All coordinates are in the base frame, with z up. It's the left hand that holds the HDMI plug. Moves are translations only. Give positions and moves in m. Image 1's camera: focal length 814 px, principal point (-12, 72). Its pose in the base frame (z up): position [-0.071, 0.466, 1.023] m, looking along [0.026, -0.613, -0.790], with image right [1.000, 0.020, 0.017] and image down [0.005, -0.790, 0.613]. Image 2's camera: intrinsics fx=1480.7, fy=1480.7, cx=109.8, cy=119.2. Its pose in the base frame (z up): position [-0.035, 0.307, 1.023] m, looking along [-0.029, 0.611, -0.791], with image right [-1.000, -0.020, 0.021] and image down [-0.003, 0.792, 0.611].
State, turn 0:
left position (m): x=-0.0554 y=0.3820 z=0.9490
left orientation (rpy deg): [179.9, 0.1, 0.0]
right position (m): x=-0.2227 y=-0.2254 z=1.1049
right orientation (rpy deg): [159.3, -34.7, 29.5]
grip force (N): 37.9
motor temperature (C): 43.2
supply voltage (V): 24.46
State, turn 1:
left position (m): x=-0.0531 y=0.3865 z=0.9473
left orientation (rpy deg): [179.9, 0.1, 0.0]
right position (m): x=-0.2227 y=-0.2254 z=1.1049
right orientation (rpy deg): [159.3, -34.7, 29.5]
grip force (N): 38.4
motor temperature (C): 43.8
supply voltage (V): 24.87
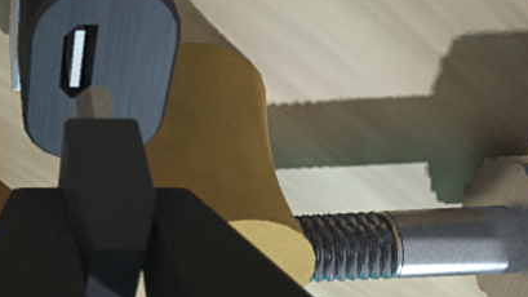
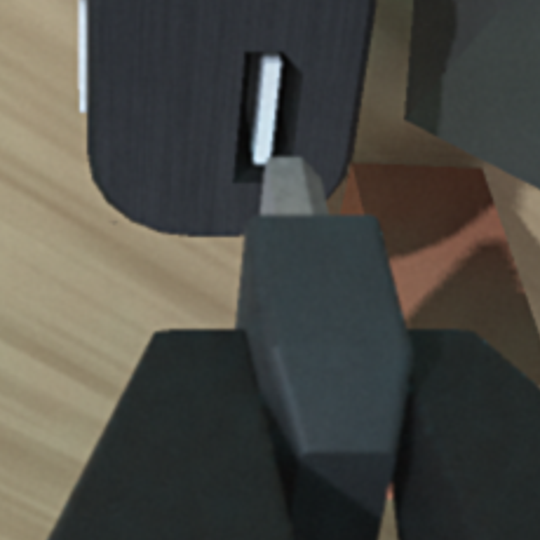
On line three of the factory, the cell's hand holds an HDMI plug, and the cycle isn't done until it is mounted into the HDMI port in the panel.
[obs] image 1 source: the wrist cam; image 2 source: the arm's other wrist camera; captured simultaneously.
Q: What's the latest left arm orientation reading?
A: [179.9, 0.1, 0.0]
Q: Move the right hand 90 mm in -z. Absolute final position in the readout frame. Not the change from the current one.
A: x=-0.2227 y=-0.2254 z=1.0149
